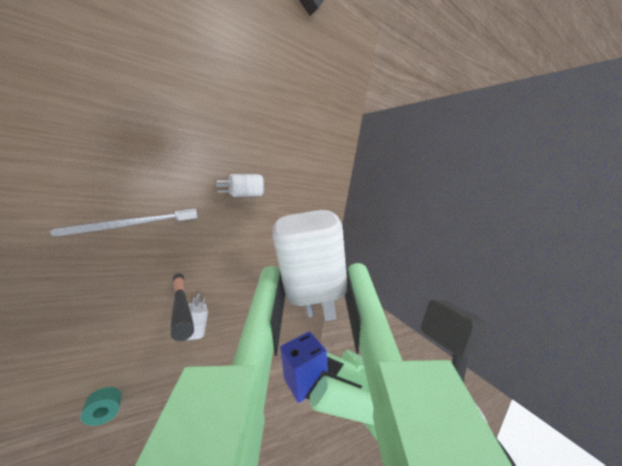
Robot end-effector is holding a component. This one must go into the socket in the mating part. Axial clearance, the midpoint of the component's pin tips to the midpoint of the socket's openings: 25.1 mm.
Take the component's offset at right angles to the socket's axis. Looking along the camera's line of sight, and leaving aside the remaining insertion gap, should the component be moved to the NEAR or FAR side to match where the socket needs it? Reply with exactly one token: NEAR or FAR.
NEAR
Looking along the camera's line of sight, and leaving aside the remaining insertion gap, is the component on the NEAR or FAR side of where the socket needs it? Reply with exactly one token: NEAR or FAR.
FAR
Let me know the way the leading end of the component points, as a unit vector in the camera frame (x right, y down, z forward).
[0.13, 0.89, 0.43]
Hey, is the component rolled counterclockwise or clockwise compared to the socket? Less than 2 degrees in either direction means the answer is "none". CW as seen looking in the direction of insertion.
Clockwise
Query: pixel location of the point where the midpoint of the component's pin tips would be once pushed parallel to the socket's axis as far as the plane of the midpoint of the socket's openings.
(321, 345)
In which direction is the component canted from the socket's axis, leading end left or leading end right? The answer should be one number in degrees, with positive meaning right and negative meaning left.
5
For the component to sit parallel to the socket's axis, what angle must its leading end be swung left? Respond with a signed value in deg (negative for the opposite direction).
5
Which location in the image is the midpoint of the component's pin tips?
(320, 313)
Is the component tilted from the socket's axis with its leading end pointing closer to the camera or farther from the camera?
Farther
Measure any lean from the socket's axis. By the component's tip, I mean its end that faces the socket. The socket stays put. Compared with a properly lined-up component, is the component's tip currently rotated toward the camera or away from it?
The tip is rotated 3° away from the camera.
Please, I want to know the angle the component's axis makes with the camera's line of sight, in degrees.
46 degrees
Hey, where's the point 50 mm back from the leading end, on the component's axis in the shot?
(308, 237)
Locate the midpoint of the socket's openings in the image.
(303, 348)
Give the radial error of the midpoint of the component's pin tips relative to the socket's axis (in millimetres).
11 mm
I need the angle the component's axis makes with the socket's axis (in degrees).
6 degrees
